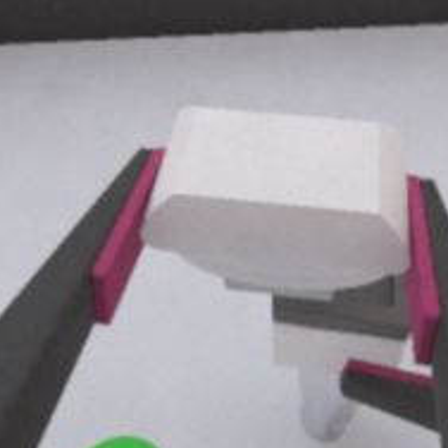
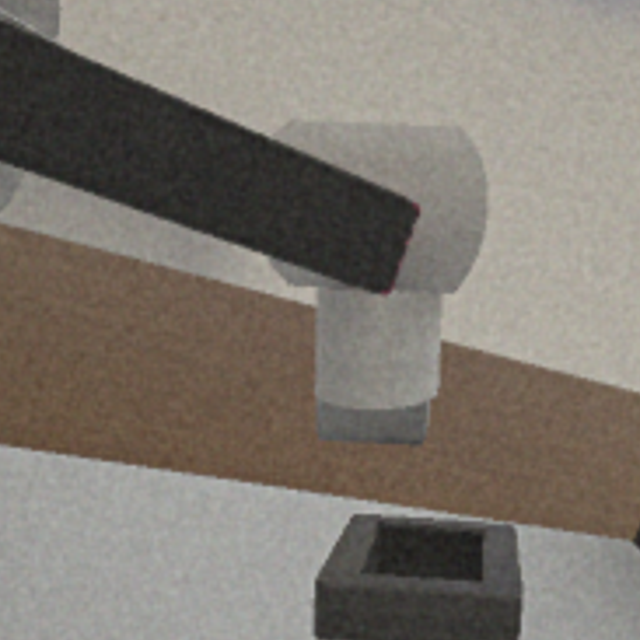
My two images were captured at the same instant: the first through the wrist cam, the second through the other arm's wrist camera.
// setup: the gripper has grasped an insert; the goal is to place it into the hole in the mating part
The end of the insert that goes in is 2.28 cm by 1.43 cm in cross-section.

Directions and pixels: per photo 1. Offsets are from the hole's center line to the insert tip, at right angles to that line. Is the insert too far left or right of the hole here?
left
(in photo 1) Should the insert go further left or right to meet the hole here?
right
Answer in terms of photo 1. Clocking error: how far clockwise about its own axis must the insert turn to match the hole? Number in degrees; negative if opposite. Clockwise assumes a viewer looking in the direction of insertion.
2
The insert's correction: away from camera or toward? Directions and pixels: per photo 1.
Away from the camera.
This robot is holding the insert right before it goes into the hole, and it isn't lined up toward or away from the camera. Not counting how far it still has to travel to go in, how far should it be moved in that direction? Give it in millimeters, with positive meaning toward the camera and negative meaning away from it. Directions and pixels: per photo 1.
-8.4 mm
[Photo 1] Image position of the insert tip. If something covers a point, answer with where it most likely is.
(282, 265)
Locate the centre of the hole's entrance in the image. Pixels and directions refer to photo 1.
(345, 267)
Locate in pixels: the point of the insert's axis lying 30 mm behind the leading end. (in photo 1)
(281, 184)
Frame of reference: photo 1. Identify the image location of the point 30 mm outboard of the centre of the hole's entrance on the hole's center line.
(356, 194)
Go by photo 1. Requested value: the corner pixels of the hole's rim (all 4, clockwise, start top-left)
(301, 233), (394, 246), (393, 305), (293, 290)
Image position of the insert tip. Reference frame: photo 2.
(377, 431)
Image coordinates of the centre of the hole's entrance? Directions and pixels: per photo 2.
(426, 549)
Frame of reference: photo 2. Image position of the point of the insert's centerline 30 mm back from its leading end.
(385, 212)
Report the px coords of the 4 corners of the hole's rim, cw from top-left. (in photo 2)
(380, 522), (483, 529), (482, 580), (358, 572)
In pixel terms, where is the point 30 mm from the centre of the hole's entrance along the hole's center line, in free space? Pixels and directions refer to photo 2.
(439, 317)
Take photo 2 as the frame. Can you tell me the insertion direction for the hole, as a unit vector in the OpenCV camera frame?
[-0.05, 0.97, 0.25]
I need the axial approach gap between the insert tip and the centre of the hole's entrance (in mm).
12.9 mm
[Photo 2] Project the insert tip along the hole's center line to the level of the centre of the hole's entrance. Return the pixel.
(374, 517)
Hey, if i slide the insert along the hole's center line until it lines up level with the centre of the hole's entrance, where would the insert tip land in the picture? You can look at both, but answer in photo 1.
(281, 293)
